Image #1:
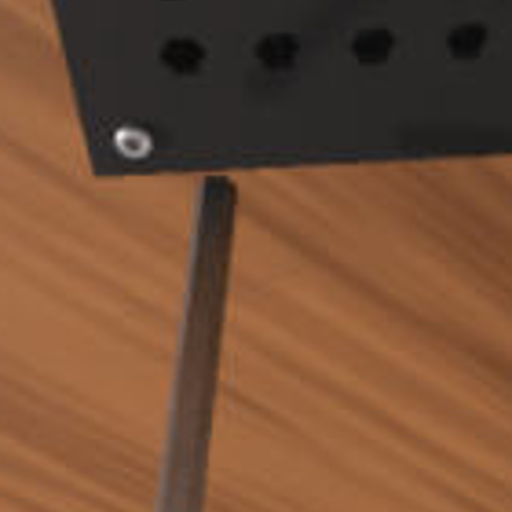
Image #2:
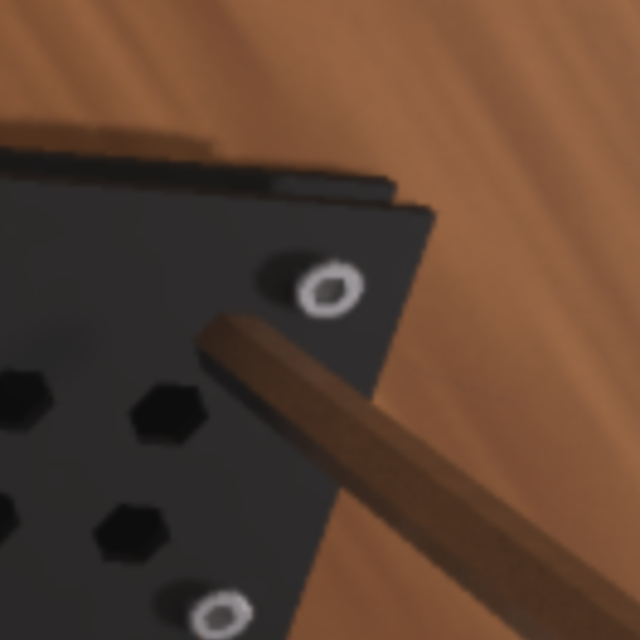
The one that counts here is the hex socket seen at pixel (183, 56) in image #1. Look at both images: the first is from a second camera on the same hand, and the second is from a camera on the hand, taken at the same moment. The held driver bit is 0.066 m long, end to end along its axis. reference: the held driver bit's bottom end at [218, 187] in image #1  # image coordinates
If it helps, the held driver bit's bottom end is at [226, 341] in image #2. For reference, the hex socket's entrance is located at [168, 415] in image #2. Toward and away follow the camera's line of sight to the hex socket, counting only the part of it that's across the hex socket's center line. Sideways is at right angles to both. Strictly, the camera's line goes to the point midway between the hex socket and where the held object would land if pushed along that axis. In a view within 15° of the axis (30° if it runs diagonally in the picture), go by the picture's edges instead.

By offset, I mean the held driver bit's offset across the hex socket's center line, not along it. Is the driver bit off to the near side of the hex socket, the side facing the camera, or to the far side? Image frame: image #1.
far

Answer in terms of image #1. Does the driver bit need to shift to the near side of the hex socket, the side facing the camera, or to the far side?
near

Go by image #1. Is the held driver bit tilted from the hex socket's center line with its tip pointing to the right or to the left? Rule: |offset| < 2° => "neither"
Right

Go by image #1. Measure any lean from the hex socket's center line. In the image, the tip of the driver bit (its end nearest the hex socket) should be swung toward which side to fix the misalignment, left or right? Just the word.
left

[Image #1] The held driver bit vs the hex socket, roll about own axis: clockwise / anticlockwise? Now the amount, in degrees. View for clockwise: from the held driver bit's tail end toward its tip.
1° clockwise

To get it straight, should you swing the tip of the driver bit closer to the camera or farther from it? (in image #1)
farther

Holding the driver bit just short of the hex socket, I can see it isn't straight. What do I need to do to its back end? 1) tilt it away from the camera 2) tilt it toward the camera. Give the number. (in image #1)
2
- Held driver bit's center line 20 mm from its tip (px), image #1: [200, 327]
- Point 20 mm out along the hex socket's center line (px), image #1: [177, 183]
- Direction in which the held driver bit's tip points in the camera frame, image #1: [0.00, -0.82, 0.58]
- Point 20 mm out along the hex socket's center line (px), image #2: [293, 563]
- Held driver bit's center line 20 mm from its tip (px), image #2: [408, 485]
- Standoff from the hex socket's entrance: 9.8 mm
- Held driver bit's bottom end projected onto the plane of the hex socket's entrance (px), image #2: [168, 281]
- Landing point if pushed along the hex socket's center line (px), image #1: [219, 128]

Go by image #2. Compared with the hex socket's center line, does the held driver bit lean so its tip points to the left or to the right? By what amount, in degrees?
4° left

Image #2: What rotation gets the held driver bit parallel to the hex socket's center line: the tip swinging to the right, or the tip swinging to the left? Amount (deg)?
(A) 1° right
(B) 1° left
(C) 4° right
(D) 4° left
C
